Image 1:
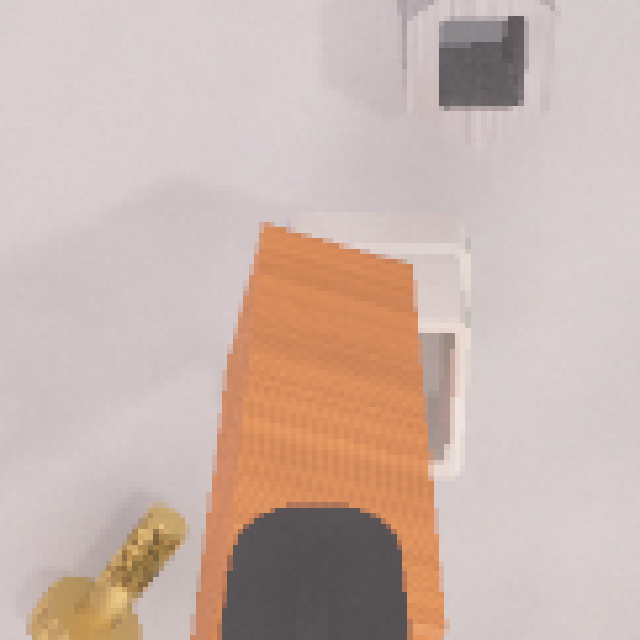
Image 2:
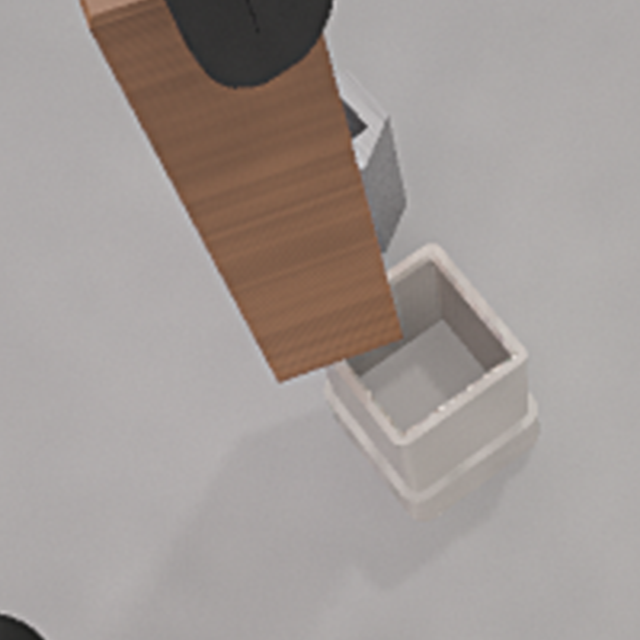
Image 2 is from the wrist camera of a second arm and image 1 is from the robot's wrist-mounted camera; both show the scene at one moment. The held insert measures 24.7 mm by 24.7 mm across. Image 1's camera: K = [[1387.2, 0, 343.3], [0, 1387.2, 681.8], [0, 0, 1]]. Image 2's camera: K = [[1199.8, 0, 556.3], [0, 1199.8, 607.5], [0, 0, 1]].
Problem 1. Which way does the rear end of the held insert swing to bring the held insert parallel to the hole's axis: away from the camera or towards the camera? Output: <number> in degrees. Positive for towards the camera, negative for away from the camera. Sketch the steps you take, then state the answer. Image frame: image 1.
If it were straight, the held insert would be seen about 25° from end-on
It's seen about 26° from end-on
Its rear end leans 26 - 25 = 1° away from the camera, so its leading end points towards the camera
Final answer: 1
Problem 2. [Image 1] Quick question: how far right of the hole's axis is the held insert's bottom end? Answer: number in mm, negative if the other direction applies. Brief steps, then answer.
Leading end at (317, 311), hole at (377, 402)
Gap along the axis ≈ 0.2 mm
Pushed straight in, it lands at (317, 310)
Its miss has a component of 59.1 px left
Scale that way ≈ 5.9 px/mm
Offset = 59.1 / 5.9 = 10.0 mm
Final answer: -10.0
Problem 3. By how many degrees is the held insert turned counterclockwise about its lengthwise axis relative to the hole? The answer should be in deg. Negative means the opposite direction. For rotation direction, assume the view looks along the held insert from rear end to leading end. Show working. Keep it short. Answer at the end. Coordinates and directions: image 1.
Across its leading end, its midline runs from (249, 292) to (384, 329)
Matched to the hole, that would run from (247, 311) to (387, 311)
So it's rolled about 16° clockwise
Final answer: -16
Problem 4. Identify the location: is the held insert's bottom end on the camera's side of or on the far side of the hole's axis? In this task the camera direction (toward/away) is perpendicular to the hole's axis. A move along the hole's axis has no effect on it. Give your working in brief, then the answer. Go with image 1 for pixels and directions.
Image 1: leading end at (317, 311), hole at (377, 402)
Image 2: leading end at (320, 306), hole at (417, 342)
Let g be the gap along the axis, d the offset away from image 1's camera, and s the offset to the right in image 1
s ≈ -10.0 mm
In image 1 it looks -15.3 mm out along the axis: 0.49 g + 0.87 d + 0.04 s = -15.3
In image 2 it looks 10.4 mm out along the axis: 0.44 g - 0.82 d + 0.37 s = 10.4
Solving: g = 0.1 mm, d = -17.2 mm
Final answer: Camera's side
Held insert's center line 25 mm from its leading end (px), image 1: (315, 384)
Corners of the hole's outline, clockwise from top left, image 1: (302, 335), (454, 335), (447, 466), (305, 466)
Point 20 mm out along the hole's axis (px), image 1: (379, 463)
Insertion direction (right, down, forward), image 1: [0.00, -0.65, 0.76]
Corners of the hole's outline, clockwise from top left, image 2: (322, 331), (431, 256), (511, 353), (402, 432)
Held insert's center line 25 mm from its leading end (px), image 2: (293, 237)
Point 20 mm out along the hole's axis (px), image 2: (404, 291)
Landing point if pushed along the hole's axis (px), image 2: (320, 307)
